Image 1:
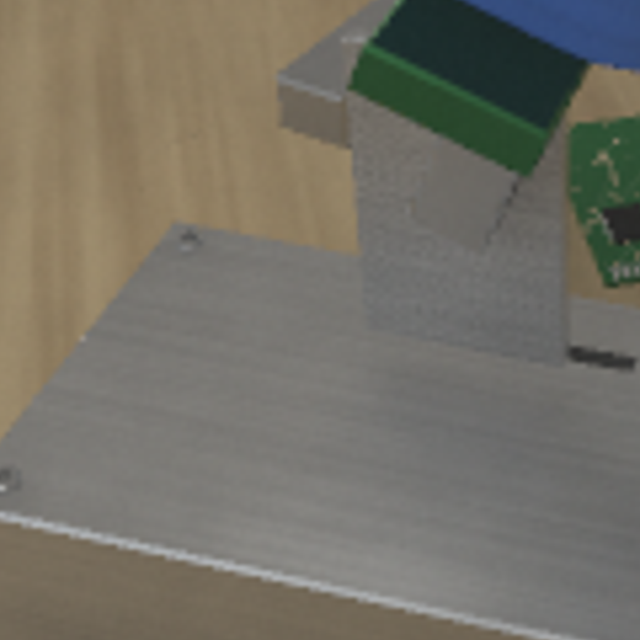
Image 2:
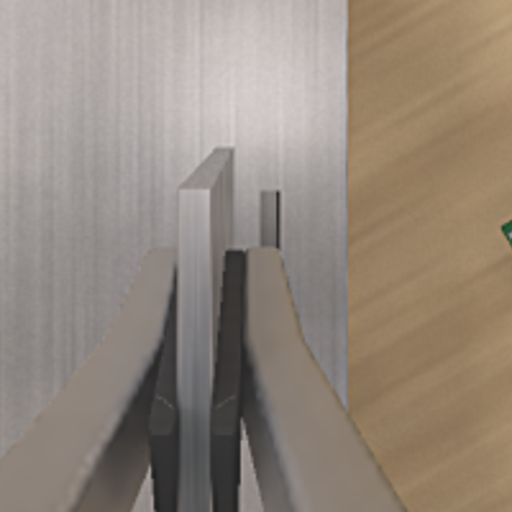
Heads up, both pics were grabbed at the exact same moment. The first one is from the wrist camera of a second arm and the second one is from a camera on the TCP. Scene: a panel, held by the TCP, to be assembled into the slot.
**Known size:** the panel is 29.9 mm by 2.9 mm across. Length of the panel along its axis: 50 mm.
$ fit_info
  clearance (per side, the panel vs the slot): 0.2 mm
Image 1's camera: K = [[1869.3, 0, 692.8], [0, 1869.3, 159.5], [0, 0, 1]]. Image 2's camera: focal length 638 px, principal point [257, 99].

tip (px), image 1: [466, 343]
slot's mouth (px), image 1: [536, 346]
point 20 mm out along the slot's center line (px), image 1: [534, 239]
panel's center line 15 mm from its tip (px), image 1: [463, 261]
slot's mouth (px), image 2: [270, 279]
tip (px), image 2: [224, 238]
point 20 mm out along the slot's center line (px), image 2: [272, 319]
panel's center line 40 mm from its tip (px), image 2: [204, 323]
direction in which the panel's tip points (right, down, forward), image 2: [0.00, 0.00, 1.00]
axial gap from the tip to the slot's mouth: 5 mm
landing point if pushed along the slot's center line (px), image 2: [226, 232]
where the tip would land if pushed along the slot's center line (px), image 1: [467, 368]
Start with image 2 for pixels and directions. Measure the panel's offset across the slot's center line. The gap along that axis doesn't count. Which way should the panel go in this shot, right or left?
It should go right.
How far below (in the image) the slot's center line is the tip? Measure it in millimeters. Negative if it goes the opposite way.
-8
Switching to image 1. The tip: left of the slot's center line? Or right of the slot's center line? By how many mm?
left, 10 mm
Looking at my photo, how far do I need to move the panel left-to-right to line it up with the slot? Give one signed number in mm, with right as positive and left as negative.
+10 mm
